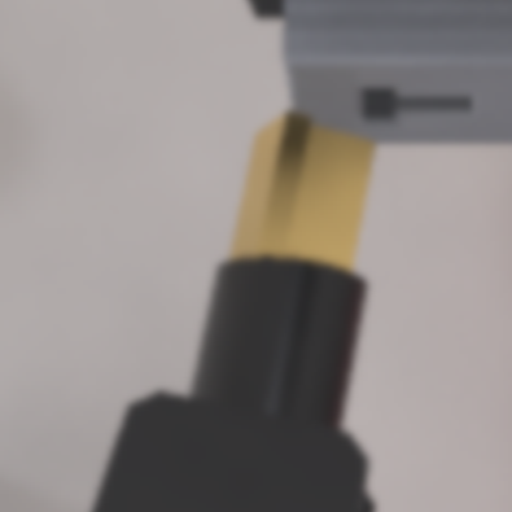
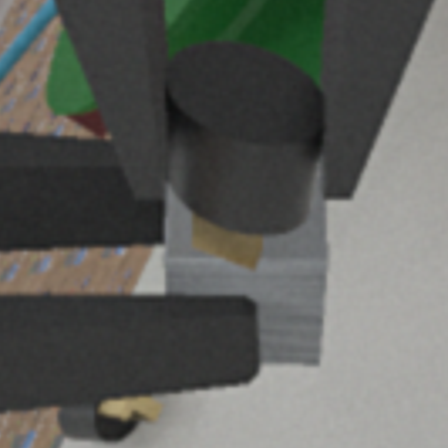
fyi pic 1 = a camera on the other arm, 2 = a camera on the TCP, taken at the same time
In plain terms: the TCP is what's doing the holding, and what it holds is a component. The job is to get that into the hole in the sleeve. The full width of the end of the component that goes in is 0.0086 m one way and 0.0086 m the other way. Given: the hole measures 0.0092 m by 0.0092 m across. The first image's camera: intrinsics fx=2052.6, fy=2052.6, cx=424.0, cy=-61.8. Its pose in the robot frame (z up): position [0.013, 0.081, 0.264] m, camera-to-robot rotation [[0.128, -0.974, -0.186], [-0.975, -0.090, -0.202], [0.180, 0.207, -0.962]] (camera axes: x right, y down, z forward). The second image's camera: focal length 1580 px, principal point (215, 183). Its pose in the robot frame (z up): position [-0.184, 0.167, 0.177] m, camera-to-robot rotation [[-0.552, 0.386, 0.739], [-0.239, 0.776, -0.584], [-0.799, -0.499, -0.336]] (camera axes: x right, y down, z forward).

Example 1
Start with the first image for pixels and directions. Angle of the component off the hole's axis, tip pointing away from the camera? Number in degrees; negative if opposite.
-2

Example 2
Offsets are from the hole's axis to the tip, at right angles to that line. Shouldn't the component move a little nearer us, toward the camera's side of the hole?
No

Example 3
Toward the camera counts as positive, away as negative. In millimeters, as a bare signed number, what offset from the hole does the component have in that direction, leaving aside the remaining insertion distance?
1.1

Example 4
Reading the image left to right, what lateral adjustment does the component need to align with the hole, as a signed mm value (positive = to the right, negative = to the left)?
+7.9 mm

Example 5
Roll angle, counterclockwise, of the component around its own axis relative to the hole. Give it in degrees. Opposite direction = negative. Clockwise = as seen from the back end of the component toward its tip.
-22
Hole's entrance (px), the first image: (416, 106)
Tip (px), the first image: (320, 132)
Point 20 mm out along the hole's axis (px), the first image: (416, 346)
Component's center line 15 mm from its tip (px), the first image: (284, 312)
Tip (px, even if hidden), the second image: (235, 232)
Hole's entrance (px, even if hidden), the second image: (246, 194)
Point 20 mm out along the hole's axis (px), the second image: (247, 95)
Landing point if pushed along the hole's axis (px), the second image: (235, 244)
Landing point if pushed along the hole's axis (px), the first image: (320, 101)
